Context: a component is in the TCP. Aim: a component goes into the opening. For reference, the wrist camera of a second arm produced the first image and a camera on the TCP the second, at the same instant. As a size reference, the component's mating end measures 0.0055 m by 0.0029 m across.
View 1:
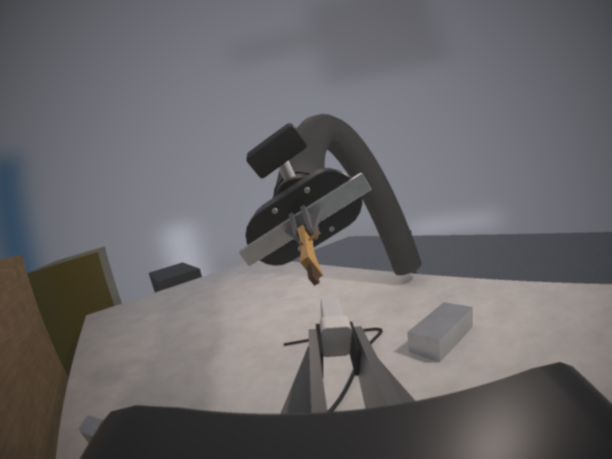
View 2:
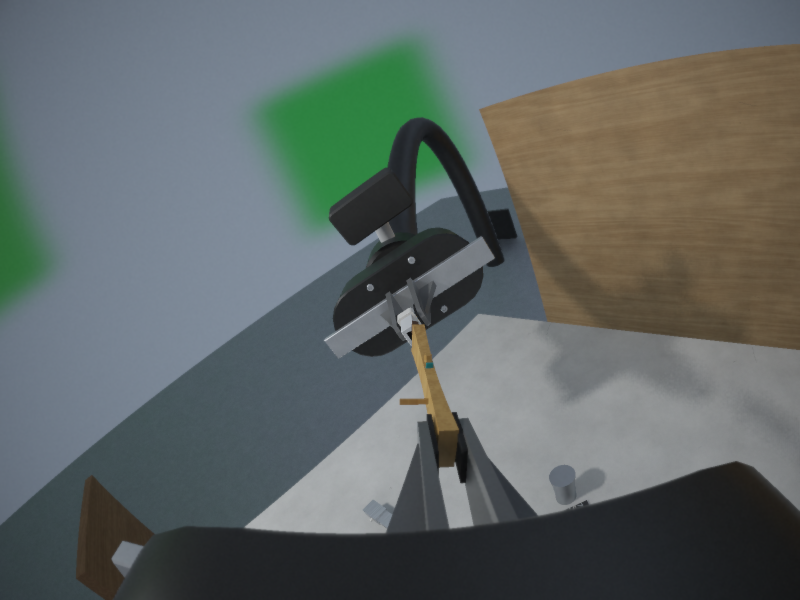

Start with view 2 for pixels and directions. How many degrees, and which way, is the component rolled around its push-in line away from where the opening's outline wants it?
35° clockwise.
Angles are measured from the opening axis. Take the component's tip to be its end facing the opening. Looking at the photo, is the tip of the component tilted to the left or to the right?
To the left.
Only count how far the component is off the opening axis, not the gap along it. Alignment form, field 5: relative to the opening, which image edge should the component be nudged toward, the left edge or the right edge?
Left edge
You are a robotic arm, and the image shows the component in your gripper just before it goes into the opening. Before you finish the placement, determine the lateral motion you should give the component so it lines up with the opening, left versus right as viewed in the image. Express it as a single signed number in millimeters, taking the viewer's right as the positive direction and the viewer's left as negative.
-1.9 mm
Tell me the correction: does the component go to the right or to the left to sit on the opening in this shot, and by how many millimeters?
To the left, 1.9 millimeters
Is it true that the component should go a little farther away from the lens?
Yes
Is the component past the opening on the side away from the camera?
No
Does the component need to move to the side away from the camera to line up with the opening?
Yes
